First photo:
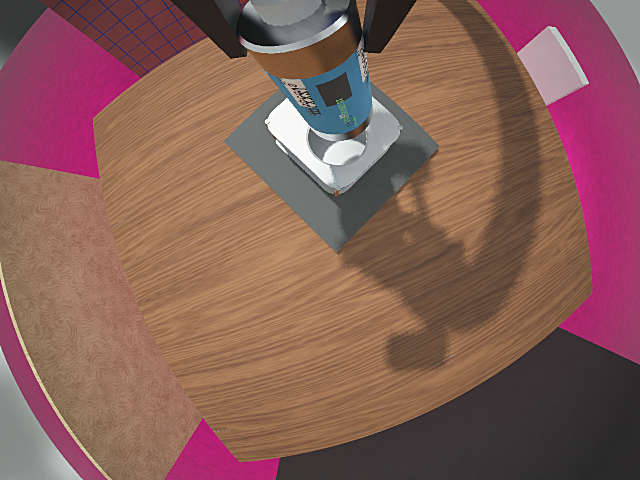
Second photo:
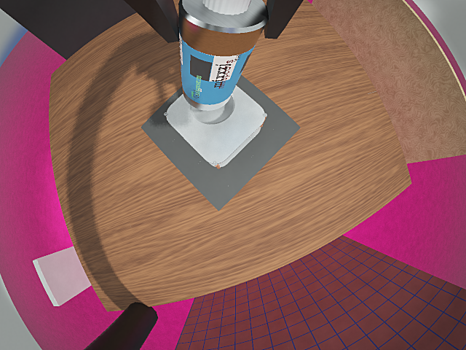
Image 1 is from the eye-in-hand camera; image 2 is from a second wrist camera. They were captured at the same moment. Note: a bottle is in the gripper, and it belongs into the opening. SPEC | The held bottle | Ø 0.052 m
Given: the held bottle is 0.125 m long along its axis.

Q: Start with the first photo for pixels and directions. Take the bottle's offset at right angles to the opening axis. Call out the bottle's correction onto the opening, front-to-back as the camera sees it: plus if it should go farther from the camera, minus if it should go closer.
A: -4.6 mm
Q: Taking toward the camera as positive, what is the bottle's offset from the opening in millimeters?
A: -4.6 mm
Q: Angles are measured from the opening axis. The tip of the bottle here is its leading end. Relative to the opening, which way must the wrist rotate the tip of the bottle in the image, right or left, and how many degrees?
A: Left, 13 degrees
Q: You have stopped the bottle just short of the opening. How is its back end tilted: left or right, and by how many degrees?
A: Left, 13°
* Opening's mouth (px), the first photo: (337, 136)
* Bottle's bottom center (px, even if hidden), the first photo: (339, 111)
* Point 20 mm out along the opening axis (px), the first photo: (338, 128)
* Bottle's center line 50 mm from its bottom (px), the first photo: (325, 77)
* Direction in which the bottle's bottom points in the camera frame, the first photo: [0.24, -0.04, 0.97]
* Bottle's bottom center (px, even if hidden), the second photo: (207, 89)
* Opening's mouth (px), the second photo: (212, 103)
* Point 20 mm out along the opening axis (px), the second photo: (210, 96)
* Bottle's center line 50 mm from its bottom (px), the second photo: (212, 61)
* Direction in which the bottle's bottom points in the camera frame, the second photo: [-0.21, 0.05, 0.98]
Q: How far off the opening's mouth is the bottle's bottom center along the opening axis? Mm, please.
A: Hard to tell from this far: probably 34 to 60 mm. A closer look would settle it.
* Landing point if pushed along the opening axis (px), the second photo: (212, 106)
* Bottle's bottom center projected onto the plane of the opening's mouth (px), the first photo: (336, 132)
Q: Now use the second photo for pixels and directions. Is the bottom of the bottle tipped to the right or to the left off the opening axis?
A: Left
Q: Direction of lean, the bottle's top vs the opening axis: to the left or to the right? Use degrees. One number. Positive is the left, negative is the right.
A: -12
